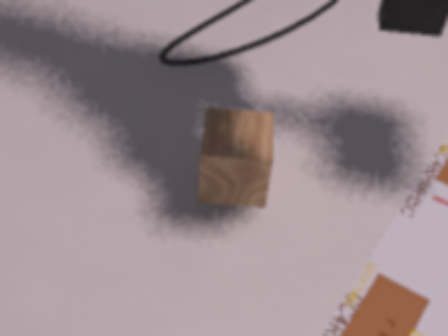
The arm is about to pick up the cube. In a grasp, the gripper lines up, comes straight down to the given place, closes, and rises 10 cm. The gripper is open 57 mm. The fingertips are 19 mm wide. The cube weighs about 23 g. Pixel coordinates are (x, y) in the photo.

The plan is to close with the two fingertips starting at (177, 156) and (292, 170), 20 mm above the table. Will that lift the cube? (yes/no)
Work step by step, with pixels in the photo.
Way in: clear.
The fingers overlap it by 14 mm from their tips.
Width at the pads: 33 mm
Once gripped, the pads press on it head-on.
Weight: about 23 g
Center of mass: (235, 157), 9 mm horizontally from the middle of where it's gripped
The pads can hold that.
Answer: yes
